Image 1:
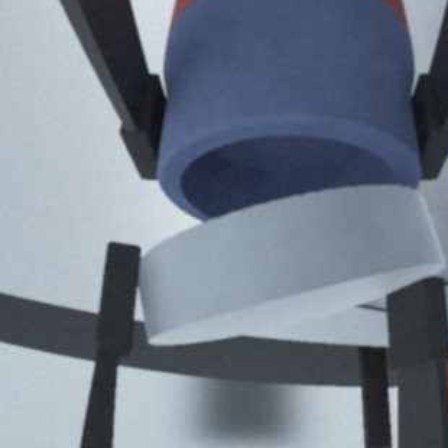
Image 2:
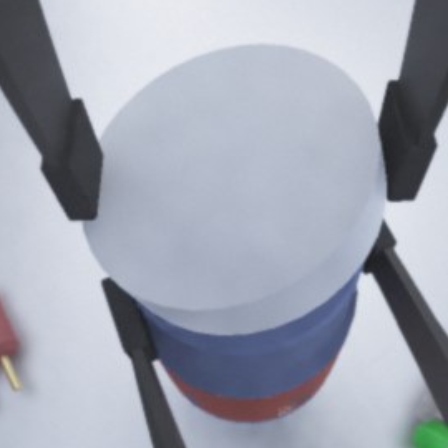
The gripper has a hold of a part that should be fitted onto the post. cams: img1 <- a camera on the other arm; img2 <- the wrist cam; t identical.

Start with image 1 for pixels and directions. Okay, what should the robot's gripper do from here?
Swing the part's tail end 14.3° left and 6.4° closer to the camera, pivoting on its leading end. Shift the part 1.4 mm right and 3.0 mm closer to the camera. Then guide it straight on.
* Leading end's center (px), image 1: (281, 244)
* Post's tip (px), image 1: (289, 193)
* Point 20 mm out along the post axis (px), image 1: (289, 287)
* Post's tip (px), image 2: (242, 233)
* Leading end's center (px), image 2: (241, 196)
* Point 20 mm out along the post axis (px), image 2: (239, 184)
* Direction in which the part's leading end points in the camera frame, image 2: [0.29, 0.52, 0.80]
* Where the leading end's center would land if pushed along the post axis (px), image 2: (243, 220)
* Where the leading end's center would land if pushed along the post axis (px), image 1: (282, 199)
